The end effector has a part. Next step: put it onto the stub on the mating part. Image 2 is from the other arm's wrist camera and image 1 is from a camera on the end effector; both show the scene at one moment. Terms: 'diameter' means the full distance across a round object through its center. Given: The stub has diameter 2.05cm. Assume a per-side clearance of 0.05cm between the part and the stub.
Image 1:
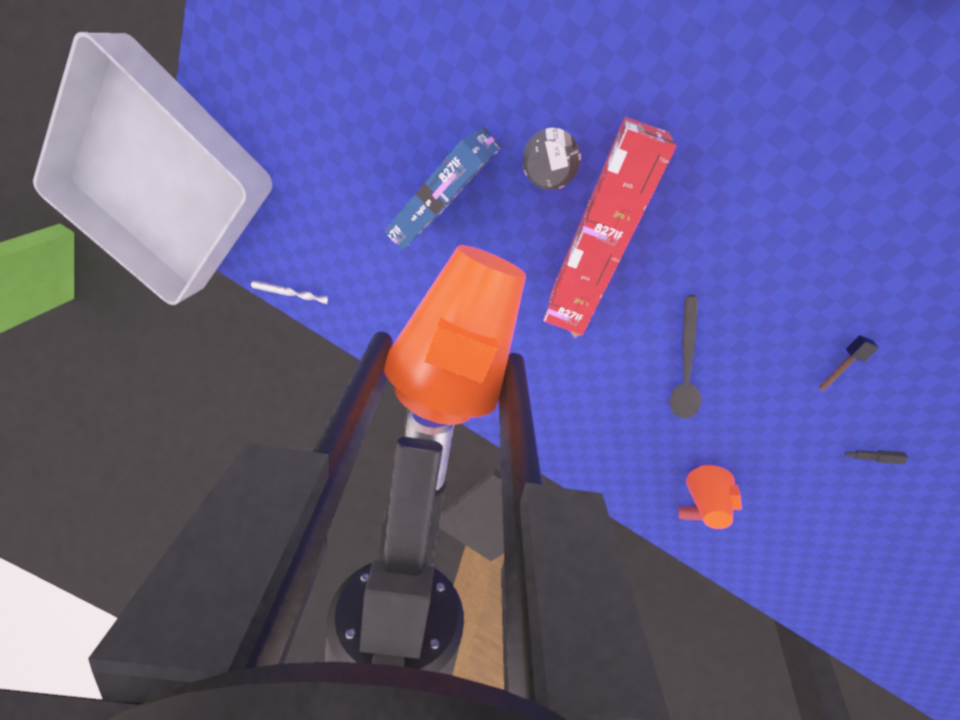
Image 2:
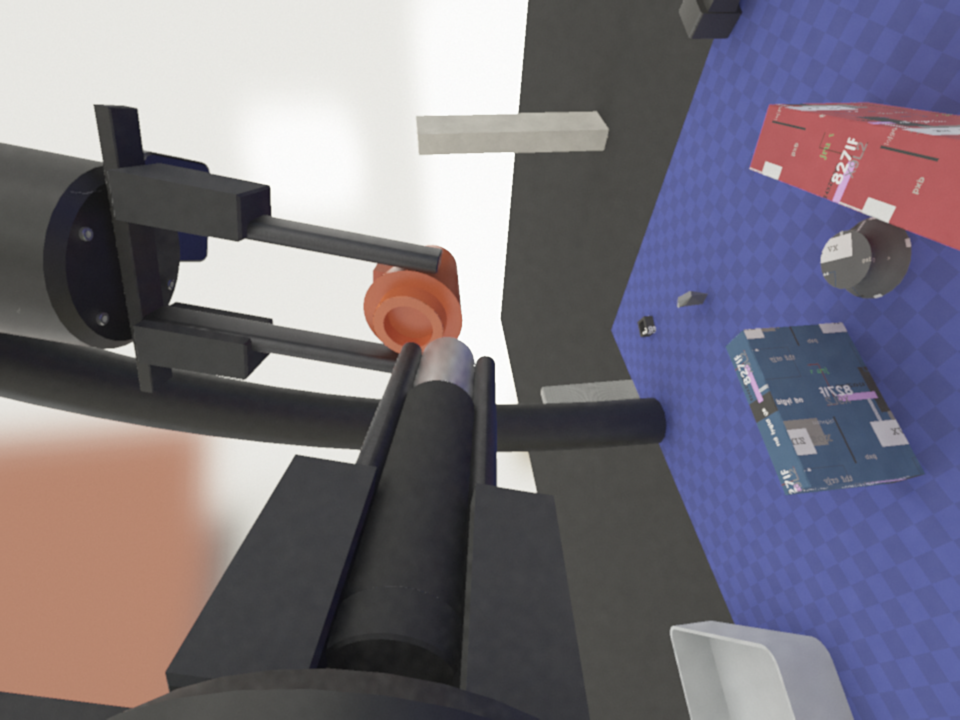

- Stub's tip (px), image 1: (431, 416)
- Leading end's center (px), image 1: (433, 399)
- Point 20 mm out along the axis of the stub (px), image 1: (437, 376)
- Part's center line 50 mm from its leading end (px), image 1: (484, 278)
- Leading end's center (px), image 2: (407, 327)
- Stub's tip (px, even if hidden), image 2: (448, 358)
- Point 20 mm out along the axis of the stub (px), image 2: (452, 337)
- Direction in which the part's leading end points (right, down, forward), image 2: [-0.13, 0.62, -0.77]
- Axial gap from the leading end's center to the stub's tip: 21 mm
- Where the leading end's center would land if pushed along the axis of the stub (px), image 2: (399, 349)
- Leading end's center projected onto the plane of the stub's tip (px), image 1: (427, 444)
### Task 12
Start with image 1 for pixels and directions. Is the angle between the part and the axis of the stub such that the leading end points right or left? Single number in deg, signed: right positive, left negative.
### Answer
-12.7
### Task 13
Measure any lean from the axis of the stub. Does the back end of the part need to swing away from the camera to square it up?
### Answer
No
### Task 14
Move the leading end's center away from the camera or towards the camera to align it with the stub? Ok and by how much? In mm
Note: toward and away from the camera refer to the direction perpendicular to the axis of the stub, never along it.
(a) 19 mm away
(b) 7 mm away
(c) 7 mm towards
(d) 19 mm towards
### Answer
a
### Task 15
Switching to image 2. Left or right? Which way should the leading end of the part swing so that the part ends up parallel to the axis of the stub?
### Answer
Right
